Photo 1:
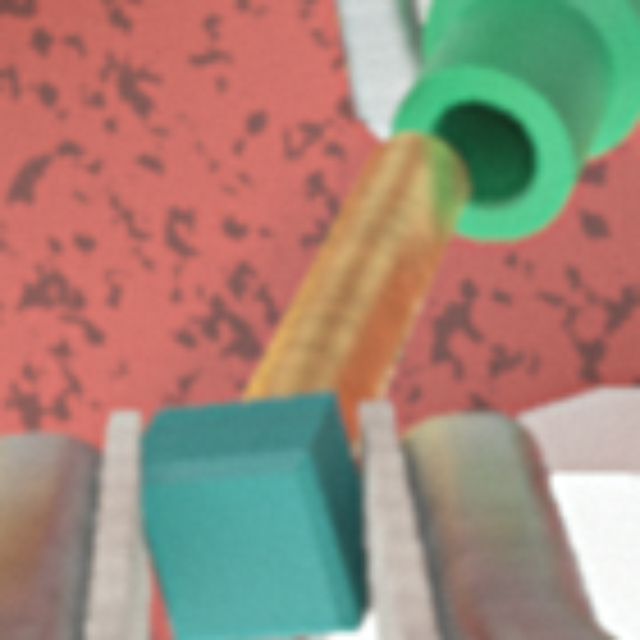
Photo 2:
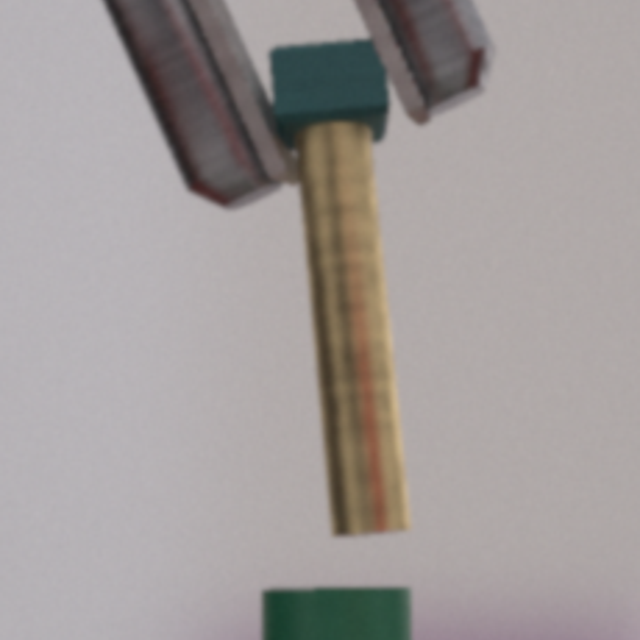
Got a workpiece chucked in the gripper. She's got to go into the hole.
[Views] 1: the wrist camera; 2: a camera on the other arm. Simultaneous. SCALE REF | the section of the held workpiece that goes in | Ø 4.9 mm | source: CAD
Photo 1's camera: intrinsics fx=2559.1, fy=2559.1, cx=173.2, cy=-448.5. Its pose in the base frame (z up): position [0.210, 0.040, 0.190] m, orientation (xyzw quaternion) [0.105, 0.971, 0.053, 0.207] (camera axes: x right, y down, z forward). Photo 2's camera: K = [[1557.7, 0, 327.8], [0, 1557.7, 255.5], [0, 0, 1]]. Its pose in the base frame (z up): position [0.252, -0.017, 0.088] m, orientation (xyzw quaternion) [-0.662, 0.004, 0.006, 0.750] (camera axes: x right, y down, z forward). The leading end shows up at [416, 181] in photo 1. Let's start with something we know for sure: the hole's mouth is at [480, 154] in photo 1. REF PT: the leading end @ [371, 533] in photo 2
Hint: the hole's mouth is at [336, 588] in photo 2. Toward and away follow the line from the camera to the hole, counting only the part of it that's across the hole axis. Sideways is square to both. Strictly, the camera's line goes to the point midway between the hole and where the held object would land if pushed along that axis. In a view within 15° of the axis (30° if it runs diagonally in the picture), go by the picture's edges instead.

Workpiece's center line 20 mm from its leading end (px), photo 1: [308, 408]
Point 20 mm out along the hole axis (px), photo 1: [351, 382]
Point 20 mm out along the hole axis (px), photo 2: [331, 262]
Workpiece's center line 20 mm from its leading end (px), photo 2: [340, 210]
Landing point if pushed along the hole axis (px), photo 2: [372, 588]
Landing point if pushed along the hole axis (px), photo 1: [435, 150]
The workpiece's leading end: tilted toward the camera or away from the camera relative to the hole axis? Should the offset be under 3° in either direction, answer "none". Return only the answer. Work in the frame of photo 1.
Away
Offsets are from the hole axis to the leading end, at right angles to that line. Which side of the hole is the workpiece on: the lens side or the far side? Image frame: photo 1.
the far side
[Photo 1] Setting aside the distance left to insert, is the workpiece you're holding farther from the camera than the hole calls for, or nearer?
Farther
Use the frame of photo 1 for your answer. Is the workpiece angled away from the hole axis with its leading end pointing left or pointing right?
Left
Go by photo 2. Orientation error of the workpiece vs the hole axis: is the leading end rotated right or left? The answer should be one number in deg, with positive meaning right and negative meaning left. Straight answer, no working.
4
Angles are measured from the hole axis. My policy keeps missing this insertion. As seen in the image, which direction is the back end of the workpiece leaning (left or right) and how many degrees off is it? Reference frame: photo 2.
Left, 4 degrees
